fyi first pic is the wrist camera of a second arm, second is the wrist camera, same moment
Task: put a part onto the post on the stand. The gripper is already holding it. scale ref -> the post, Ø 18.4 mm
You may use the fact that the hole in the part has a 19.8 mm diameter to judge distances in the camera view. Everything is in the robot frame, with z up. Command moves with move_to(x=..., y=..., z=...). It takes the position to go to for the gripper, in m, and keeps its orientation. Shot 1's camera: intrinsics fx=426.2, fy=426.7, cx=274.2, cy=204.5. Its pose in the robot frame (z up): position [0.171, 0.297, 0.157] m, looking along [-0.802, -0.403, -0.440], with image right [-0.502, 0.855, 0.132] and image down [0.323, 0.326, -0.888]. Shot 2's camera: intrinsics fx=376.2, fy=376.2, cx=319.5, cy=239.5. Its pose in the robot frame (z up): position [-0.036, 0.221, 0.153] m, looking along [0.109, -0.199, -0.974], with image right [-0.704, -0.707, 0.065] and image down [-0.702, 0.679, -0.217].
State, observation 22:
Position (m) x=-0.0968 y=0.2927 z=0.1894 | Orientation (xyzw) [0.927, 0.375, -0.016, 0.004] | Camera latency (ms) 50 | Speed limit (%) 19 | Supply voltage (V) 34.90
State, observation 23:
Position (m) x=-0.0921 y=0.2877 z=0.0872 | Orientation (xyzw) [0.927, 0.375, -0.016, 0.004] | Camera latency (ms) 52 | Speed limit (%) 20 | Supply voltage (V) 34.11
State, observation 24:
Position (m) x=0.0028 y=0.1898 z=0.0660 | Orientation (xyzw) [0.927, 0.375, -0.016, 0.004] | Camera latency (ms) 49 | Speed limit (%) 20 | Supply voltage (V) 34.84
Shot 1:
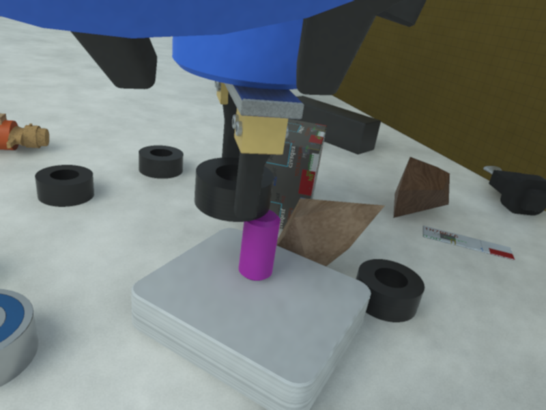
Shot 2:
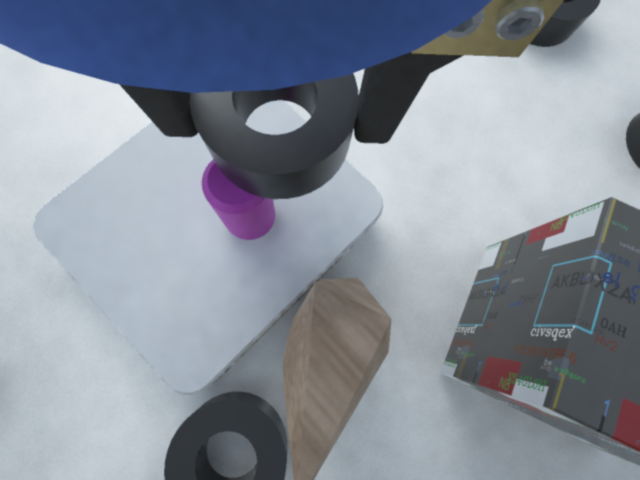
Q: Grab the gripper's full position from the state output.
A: x=0.0028 y=0.1898 z=0.0660

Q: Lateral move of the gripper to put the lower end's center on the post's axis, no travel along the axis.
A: move_to(x=0.0015, y=0.2079, z=0.0660)

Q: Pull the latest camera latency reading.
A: 49 ms

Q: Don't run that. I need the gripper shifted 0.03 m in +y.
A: move_to(x=0.0028, y=0.2198, z=0.0660)
